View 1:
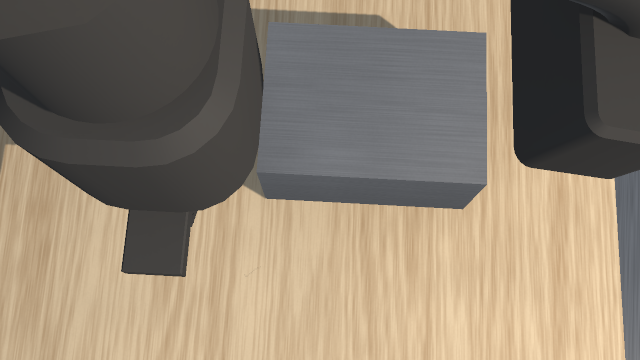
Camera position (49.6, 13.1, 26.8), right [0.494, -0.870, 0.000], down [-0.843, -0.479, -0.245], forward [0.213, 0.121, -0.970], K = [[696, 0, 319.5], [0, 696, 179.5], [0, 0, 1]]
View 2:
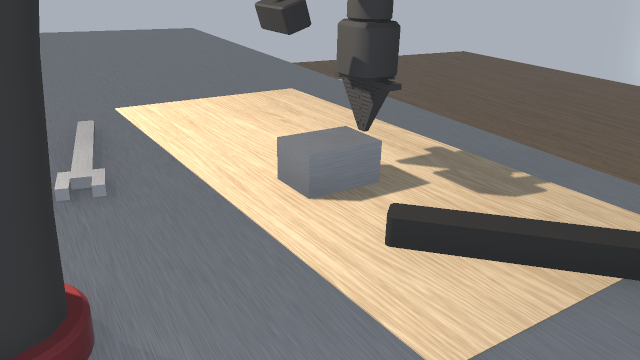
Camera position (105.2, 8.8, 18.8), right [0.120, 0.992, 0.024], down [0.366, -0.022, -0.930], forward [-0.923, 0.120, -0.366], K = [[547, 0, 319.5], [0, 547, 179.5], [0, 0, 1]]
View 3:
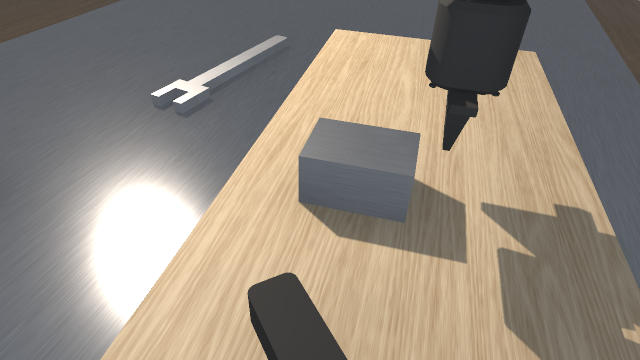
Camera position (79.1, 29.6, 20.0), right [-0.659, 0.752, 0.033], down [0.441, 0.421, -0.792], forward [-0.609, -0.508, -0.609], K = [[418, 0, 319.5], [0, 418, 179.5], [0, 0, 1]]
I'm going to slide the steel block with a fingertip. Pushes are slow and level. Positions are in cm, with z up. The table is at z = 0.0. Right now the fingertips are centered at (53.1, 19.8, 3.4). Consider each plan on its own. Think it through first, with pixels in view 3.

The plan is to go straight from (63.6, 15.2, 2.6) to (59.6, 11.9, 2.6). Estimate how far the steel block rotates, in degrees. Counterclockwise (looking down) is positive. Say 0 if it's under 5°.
Center of mass: (360, 167)
Path: (303, 193) to (307, 149)
Looking along the push, its line passes 4.0 cm left of the center of mass.
Pushing on the left turns it clockwise.
Answer: -40

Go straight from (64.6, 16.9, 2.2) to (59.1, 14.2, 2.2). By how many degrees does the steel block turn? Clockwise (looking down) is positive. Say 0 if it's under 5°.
Center of mass: (360, 167)
Path: (311, 218) to (334, 163)
Looking along the push, its line passes 1.9 cm left of the center of mass.
Pushing on the left turns it clockwise.
Answer: 33

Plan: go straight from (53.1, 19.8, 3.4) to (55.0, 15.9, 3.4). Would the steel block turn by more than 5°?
Center of mass: (360, 167)
Path: (445, 147) to (387, 137)
Looking along the push, its line passes 2.5 cm right of the center of mass.
Pushing on the right turns it counterclockwise.
Answer: Yes.
